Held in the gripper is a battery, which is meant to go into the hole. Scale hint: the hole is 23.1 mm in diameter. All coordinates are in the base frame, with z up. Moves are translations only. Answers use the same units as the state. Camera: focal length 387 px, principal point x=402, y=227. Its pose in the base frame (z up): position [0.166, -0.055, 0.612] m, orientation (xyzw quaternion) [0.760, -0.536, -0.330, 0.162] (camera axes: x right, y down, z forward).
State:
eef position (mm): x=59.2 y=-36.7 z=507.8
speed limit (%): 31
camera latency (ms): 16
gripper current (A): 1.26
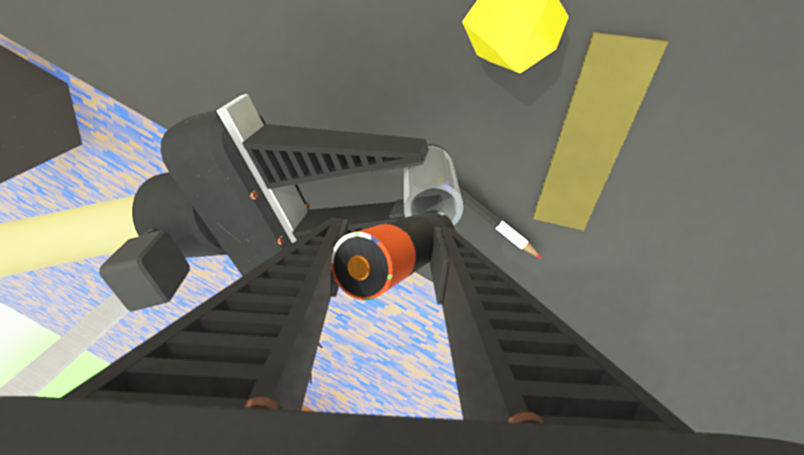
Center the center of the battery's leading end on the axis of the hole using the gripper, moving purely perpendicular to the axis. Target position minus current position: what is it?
x=4.5 y=0.5 z=-0.6
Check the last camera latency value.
16 ms
